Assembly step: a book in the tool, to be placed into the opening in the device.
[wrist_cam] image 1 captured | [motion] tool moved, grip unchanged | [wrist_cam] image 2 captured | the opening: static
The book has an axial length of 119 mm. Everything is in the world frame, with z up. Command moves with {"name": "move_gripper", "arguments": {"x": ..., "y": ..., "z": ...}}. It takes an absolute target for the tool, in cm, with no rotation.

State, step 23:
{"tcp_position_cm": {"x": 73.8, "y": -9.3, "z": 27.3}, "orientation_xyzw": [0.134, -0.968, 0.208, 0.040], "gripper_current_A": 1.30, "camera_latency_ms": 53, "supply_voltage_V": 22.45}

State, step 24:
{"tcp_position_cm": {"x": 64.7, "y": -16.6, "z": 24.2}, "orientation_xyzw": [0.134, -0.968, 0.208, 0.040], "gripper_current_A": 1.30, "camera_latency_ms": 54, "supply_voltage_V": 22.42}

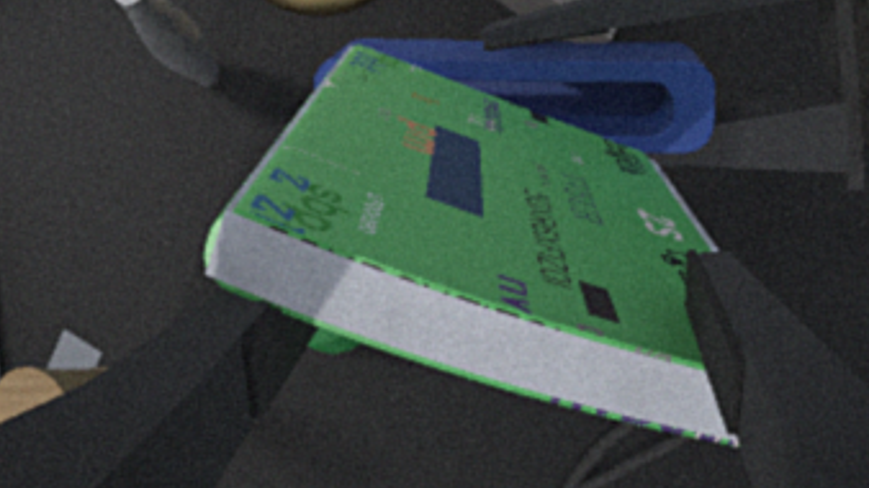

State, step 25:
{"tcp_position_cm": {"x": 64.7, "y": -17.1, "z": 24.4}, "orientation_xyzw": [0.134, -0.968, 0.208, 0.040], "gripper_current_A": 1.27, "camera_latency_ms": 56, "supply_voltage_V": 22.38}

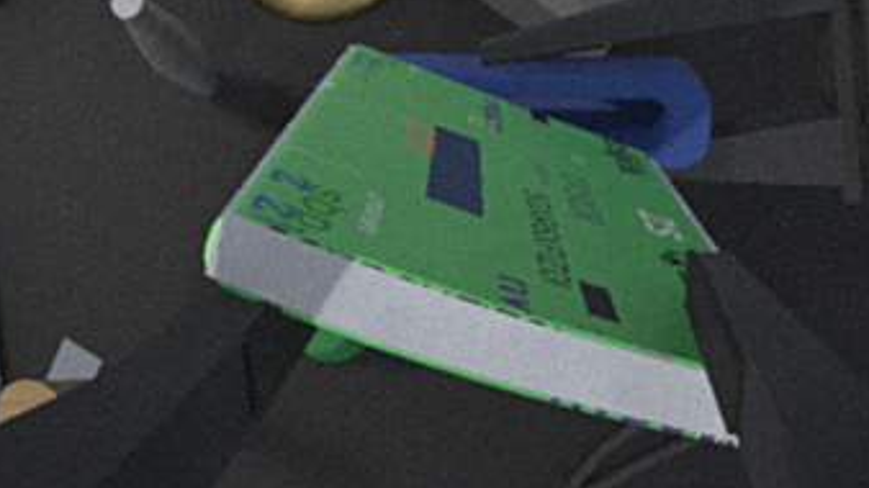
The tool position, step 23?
{"x": 73.8, "y": -9.3, "z": 27.3}
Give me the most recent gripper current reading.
1.27 A
